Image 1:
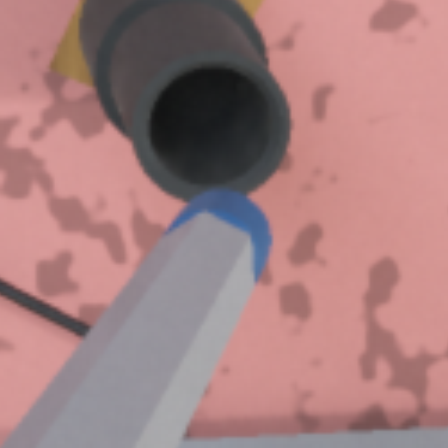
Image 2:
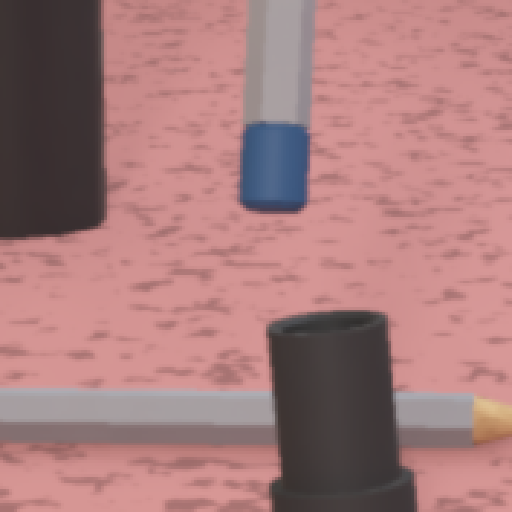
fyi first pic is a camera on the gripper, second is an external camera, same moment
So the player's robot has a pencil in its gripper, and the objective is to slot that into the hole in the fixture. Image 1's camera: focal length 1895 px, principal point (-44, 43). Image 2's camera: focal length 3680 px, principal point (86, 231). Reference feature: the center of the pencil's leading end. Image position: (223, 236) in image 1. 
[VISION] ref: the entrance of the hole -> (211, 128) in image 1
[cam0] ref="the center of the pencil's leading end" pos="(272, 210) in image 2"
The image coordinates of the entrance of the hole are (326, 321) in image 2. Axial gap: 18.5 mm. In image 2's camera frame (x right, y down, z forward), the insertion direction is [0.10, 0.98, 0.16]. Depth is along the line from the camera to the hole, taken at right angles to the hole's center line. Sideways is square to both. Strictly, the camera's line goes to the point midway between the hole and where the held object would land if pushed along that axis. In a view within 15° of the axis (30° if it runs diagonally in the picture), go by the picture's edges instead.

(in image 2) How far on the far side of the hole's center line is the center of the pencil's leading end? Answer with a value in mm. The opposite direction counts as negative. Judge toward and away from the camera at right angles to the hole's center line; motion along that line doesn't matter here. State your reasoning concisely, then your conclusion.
Image 2: leading end at (272, 210), hole at (326, 321)
Image 1: leading end at (223, 236), hole at (211, 128)
Let g be the gap along the axis, d the offset away from image 2's camera, and s the offset to the right in image 2
s ≈ -6.9 mm
In image 2 it looks 18.4 mm out along the axis: 0.98 g + 0.19 d = 18.4
In image 1 it looks -4.4 mm across the axis (right is positive): -0.88 d + 0.47 s = -4.4
Solving: g = 18.5 mm, d = 1.3 mm
Answer: +1.3
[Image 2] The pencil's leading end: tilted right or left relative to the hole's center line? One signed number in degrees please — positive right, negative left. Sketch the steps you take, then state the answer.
Leading end at (272, 210)
30 mm back along its center line: (281, 24)
If it were straight, that would be at (254, 23)
The difference has a component of 26.4 px right
At about 6.32 px/mm, that's 26.4 / 6.32 = 4.2 mm
Its back end leans asin(4.2 / 30) = 8° that way, so its leading end points left
Answer: -8
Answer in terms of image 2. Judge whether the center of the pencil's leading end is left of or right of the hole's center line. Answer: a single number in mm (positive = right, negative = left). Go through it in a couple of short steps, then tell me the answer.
Leading end at (272, 210), hole at (326, 321)
Gap along the axis ≈ 18.5 mm
Pushed straight in, it lands at (283, 324)
Its miss has a component of 43.1 px left
Scale that way ≈ 6.29 px/mm
Offset = 43.1 / 6.29 = 6.9 mm
Answer: -6.9
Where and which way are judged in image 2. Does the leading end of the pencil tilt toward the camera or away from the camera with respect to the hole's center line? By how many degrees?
Toward, 17°
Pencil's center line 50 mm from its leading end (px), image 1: (151, 353)
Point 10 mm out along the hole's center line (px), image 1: (224, 154)
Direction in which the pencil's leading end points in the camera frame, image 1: [0.26, -0.11, 0.96]
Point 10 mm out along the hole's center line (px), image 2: (320, 260)
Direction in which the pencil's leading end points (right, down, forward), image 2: [-0.05, 0.99, -0.12]
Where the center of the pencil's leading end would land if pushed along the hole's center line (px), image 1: (199, 183)
